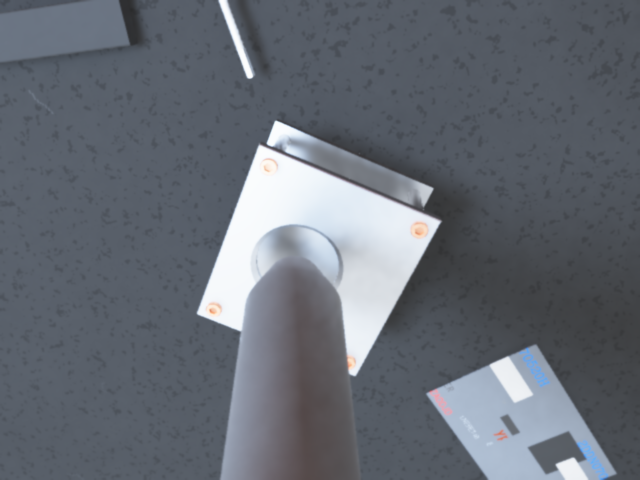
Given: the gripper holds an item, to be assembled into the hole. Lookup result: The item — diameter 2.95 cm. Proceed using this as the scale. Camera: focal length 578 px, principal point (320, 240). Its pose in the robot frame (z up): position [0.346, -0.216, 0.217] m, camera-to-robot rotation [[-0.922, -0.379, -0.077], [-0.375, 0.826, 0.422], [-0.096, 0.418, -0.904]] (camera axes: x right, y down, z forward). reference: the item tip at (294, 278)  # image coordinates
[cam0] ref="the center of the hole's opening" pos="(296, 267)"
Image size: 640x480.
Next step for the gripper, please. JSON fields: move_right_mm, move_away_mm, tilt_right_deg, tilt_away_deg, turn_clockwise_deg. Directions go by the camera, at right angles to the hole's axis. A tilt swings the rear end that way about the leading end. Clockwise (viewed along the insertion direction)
{"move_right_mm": -0.2, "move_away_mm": 4.1, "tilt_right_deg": -8, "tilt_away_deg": -3, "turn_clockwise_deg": 0}
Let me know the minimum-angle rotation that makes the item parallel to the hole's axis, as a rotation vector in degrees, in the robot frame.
[2, 9, 0]
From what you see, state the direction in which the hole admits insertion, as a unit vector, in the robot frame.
[0.00, 0.00, -1.00]
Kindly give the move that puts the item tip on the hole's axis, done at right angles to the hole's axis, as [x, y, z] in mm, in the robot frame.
[-0.3, 4.1, 0.0]
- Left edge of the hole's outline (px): (256, 255)
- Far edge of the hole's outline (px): (286, 301)
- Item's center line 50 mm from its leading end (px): (292, 387)
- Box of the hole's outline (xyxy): [255, 228, 338, 303]
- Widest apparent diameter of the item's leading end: 52 px
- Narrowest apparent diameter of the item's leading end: 43 px
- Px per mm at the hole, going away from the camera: 2.5
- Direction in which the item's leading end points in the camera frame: [-0.03, -0.49, 0.87]
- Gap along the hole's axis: 15 mm
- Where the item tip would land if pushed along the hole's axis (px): (299, 257)
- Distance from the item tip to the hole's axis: 4 mm
